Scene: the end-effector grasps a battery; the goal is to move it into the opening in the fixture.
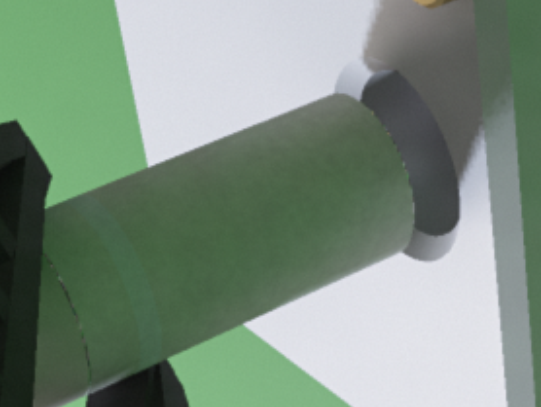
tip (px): (366, 173)
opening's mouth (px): (393, 161)
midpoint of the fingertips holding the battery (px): (72, 273)
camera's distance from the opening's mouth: 14.4 cm
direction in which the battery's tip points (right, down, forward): [0.83, -0.38, 0.41]
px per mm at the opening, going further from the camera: 5.8
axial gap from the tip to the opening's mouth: 2.8 mm
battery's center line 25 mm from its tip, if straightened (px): (101, 286)
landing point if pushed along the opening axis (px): (394, 161)
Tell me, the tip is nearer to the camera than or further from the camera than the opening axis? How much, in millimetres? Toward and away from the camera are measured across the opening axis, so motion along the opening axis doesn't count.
0.0 mm
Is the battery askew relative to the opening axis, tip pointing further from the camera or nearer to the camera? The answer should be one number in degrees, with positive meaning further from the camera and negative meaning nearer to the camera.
0
